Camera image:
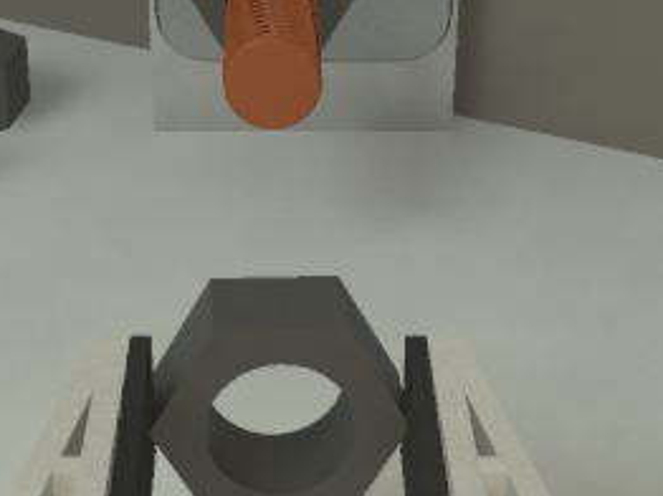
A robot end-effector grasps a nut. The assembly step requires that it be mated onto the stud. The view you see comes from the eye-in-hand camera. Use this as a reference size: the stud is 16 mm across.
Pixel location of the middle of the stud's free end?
(272, 85)

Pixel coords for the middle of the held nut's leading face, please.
(274, 372)

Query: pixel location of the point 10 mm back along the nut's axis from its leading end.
(278, 414)

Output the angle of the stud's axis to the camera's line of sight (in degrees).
22°

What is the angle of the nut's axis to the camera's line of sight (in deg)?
29°

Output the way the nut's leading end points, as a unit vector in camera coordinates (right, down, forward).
[-0.05, -0.47, 0.88]

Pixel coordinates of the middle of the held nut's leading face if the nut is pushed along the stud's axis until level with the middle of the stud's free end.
(274, 111)

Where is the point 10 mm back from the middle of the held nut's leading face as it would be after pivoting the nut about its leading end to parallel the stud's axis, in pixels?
(274, 418)

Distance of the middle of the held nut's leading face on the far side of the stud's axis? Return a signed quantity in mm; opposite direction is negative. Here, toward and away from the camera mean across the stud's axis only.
4

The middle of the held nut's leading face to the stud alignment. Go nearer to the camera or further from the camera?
Nearer

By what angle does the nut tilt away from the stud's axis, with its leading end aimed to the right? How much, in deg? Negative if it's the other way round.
-3

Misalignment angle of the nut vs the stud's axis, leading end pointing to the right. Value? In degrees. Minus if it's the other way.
-3

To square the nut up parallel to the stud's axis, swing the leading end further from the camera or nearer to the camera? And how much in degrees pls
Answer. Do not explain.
Nearer, 3°
